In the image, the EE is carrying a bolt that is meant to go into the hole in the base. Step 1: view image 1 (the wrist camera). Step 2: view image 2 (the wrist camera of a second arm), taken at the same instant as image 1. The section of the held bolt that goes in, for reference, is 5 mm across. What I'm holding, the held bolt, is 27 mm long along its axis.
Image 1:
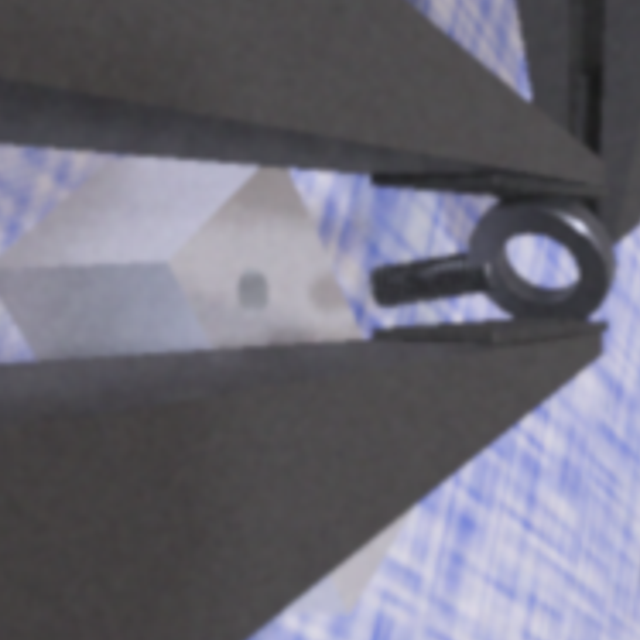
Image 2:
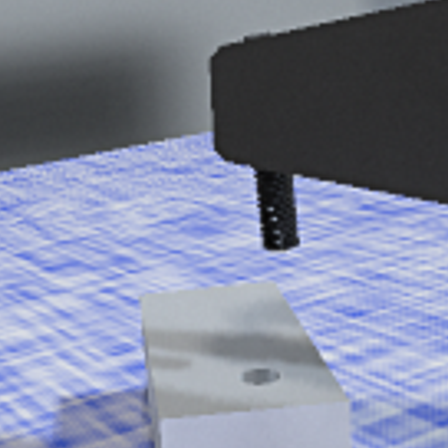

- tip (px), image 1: (380, 287)
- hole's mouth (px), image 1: (253, 292)
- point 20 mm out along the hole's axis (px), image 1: (408, 285)
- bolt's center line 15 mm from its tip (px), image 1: (503, 267)
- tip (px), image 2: (280, 245)
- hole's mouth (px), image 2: (259, 376)
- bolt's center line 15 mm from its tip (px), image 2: (269, 133)
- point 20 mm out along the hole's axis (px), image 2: (251, 236)
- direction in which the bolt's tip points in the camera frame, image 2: [0.16, 0.92, 0.37]
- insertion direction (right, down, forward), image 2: [0.11, 0.95, 0.29]
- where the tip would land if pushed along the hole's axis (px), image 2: (287, 380)
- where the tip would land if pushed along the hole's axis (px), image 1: (230, 293)
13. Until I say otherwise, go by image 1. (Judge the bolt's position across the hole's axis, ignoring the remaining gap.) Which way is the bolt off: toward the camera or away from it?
Toward the camera, 4.1 mm.
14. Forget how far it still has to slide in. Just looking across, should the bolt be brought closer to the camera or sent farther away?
farther away
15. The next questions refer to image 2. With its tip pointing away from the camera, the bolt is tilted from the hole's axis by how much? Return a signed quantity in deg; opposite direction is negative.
5
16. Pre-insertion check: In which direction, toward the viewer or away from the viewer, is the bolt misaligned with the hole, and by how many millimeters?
Toward the viewer, 1.6 mm
